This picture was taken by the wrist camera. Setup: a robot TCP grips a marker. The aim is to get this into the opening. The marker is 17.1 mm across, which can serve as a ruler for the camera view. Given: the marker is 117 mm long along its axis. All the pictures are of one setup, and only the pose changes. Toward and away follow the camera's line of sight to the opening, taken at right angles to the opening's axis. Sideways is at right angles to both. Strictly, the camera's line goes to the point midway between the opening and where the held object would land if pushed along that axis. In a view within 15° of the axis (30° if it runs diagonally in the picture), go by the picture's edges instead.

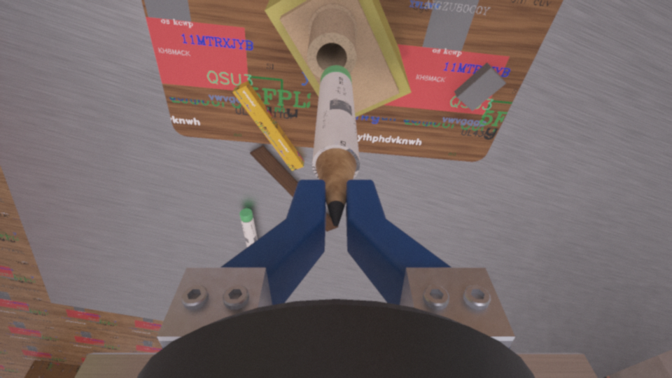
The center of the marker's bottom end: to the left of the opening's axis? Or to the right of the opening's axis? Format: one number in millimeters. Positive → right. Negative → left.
+2.8

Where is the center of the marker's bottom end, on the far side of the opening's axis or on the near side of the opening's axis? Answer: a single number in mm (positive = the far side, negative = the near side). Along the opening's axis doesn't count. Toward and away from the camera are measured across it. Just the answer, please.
+4.5

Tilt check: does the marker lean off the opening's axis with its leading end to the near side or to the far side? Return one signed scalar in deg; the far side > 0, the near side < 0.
+7.0

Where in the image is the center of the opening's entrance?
[331, 58]

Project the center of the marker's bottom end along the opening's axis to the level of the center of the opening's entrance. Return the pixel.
[336, 65]

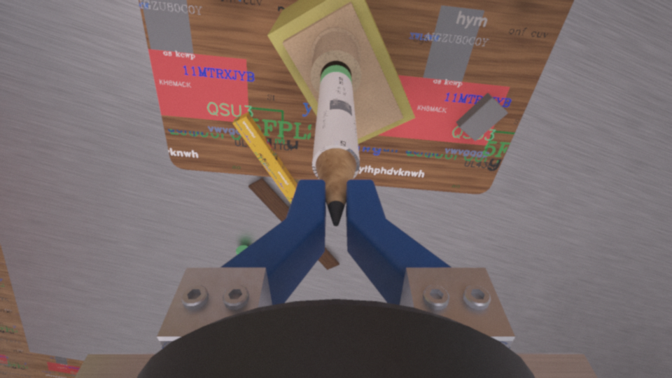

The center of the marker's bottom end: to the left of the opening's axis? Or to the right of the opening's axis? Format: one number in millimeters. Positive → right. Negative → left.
0.0

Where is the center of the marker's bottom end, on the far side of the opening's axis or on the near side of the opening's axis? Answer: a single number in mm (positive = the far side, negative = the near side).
0.0

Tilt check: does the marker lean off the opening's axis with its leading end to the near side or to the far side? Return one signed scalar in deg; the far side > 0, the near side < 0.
0.0

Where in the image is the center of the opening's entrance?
[336, 76]

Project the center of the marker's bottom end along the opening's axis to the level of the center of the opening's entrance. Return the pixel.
[336, 76]

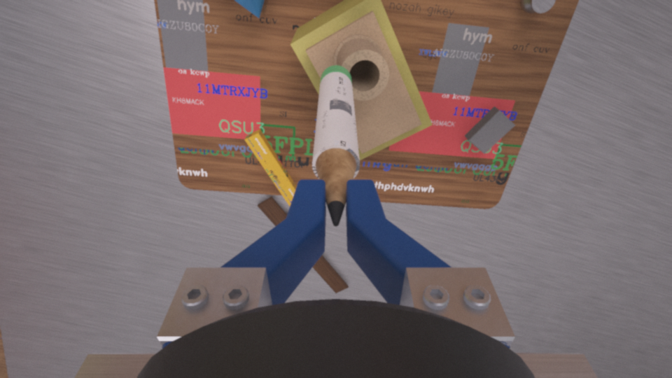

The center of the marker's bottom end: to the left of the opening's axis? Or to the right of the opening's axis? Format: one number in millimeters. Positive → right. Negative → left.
-16.6

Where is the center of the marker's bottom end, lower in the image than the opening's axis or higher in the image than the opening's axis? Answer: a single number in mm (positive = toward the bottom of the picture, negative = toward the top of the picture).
-0.2

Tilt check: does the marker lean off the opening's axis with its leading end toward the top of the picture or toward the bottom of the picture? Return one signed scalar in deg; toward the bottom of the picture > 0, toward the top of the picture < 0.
-5.8

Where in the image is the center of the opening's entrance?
[364, 76]

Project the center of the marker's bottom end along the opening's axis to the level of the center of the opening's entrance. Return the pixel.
[335, 75]

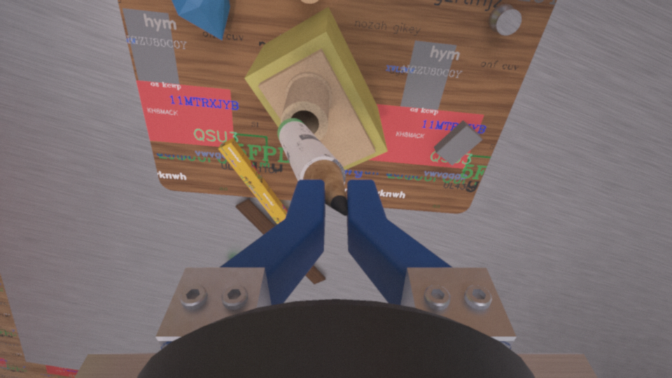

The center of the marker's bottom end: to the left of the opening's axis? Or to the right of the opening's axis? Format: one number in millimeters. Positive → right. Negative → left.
-6.2

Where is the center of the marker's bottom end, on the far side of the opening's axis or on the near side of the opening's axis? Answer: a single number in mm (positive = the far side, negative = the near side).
+1.9

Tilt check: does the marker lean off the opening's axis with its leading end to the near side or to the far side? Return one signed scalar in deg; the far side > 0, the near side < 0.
+18.8

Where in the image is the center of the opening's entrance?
[304, 123]

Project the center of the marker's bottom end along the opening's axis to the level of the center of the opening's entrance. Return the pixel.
[293, 124]

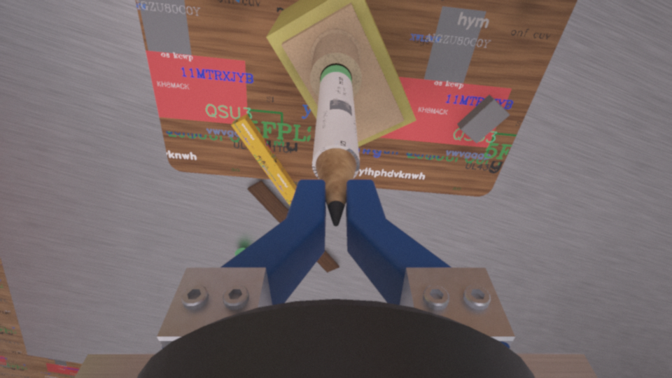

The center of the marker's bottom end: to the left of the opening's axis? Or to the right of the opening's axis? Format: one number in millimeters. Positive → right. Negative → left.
0.0

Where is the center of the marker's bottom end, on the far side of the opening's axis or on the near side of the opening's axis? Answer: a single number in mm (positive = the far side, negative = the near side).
+0.1

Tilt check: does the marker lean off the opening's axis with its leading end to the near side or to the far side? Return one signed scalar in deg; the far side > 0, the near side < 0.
0.0

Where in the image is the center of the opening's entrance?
[335, 79]

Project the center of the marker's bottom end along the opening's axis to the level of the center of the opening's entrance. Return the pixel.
[335, 79]

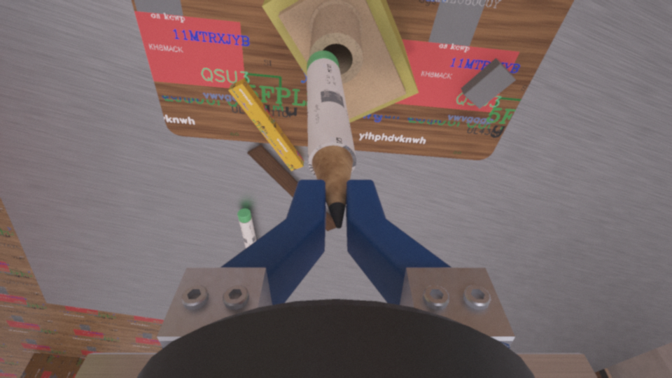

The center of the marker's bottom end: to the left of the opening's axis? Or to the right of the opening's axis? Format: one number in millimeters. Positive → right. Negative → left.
-7.0

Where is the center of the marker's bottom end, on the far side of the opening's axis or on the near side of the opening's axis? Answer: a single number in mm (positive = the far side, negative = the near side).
+3.1

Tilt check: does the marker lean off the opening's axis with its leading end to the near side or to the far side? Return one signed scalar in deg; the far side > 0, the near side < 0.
+4.5

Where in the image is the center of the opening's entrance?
[336, 60]

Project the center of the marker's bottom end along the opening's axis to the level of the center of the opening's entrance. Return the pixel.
[322, 65]

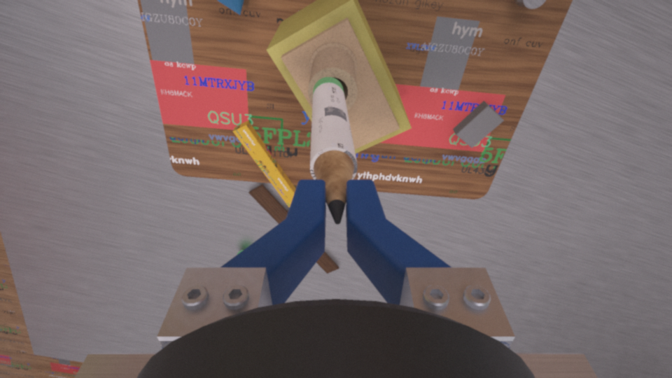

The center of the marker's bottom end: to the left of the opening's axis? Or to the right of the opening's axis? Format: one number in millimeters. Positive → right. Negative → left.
-2.6

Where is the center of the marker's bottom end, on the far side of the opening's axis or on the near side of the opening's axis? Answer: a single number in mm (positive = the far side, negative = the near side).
-3.0

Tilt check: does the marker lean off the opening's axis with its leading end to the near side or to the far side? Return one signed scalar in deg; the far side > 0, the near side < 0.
+3.7

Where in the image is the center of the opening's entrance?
[332, 92]

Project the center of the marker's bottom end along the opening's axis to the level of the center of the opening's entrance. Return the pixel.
[328, 87]

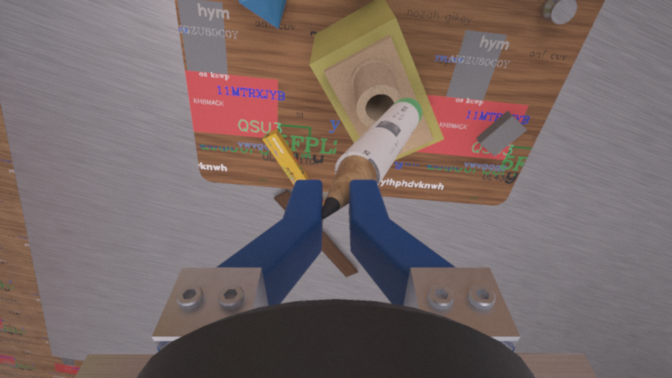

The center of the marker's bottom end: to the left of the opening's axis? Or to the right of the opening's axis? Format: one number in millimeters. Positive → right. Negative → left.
+14.0

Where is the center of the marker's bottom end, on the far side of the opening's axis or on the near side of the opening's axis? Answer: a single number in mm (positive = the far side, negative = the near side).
-0.8

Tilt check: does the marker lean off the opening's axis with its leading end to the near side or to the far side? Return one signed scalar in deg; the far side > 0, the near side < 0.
+16.2

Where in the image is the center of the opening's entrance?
[380, 107]

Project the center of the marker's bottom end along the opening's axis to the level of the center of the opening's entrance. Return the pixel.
[402, 99]
